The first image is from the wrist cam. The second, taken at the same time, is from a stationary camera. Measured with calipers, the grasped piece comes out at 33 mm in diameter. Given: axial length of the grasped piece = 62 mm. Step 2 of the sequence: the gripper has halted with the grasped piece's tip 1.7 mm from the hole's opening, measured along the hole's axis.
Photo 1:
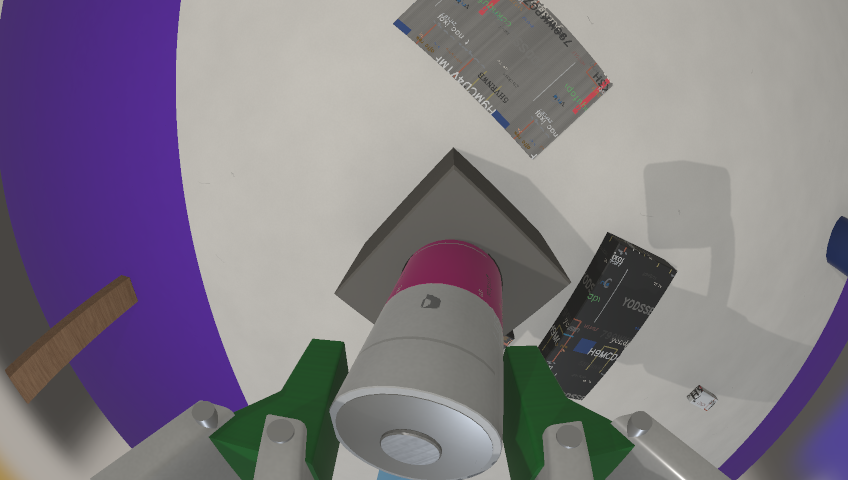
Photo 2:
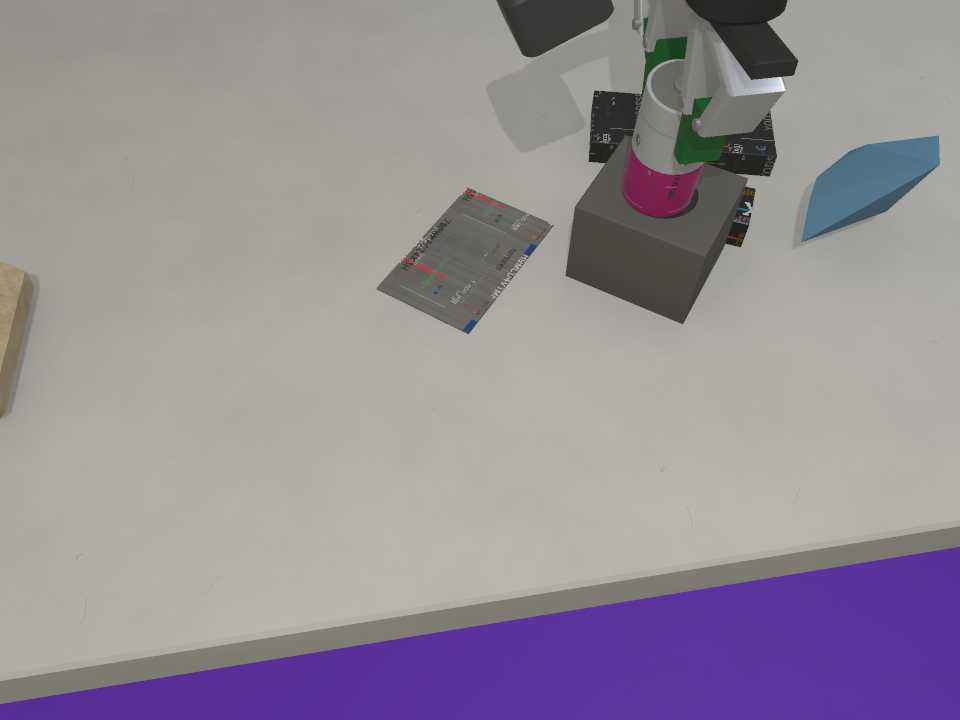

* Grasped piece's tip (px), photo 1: (451, 285)
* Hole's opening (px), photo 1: (451, 287)
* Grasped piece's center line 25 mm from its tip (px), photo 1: (440, 331)
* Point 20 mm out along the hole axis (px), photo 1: (450, 323)
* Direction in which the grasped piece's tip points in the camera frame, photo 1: [0.19, -0.37, 0.91]
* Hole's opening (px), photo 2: (660, 191)
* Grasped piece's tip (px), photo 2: (656, 189)
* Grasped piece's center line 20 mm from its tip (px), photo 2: (665, 158)
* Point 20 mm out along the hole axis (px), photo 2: (668, 158)
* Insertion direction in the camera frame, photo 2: [-0.01, 0.59, 0.81]
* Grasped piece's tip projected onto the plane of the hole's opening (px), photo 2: (655, 192)
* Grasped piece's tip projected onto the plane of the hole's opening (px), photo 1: (451, 282)
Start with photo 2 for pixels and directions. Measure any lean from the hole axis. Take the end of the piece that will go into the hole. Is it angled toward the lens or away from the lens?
Away from the lens
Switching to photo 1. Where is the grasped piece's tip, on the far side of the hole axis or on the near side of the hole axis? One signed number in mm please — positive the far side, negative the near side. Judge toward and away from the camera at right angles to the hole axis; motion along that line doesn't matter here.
-2.1
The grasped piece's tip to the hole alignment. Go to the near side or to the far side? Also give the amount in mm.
Far side, 2.1 mm
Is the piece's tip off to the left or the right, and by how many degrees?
The right, 6°
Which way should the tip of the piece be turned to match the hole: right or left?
Left
